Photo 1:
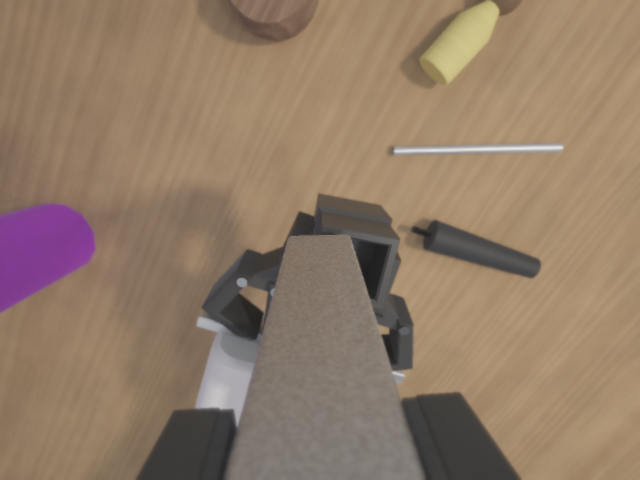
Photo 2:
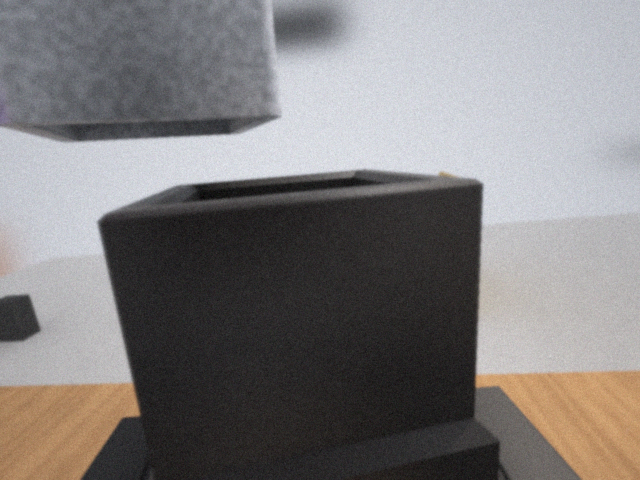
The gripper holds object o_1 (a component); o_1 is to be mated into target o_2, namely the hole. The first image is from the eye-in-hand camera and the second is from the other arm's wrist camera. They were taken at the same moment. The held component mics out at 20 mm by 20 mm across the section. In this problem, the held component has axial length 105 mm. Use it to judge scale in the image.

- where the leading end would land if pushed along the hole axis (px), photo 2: [169, 191]
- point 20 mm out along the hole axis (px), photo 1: [359, 294]
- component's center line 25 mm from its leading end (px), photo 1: [320, 299]

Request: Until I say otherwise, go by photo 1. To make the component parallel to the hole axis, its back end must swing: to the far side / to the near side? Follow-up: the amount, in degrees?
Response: 0°

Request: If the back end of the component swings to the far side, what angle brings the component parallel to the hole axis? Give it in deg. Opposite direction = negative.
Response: 0
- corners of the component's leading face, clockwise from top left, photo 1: [287, 236], [350, 234], [350, 292], [290, 293]

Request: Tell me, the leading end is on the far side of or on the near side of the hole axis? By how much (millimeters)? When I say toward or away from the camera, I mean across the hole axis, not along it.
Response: near side, 5.5 mm
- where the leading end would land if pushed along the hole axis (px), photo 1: [319, 258]
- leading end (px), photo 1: [319, 264]
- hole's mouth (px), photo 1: [353, 269]
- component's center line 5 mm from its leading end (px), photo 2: [149, 76]
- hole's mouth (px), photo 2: [286, 182]

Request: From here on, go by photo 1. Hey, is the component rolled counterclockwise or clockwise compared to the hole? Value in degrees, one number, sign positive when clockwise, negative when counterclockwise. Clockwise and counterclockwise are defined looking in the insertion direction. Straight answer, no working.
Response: -12

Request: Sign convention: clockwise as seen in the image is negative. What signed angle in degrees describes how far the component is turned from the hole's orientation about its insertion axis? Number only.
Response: 12
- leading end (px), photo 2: [158, 130]

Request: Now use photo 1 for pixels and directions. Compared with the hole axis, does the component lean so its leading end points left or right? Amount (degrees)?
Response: 0°
